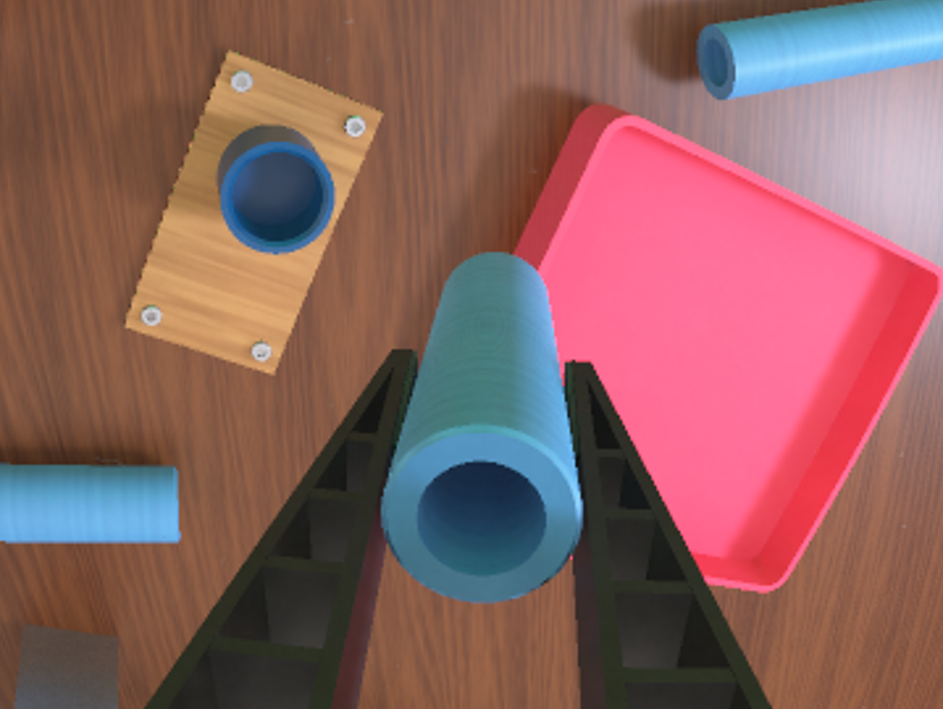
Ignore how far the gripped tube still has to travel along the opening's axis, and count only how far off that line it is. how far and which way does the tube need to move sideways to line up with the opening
34.6 mm left
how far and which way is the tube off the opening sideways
34.6 mm right
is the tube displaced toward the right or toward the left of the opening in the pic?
toward the right
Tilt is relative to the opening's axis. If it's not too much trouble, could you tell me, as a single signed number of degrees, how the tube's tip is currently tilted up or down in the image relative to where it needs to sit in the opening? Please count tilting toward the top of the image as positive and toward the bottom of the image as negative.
-9°
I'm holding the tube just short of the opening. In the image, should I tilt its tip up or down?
Up
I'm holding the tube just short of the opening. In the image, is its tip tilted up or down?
Down
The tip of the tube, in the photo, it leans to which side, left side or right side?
right
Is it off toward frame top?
No
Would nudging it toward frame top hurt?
No
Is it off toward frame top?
No
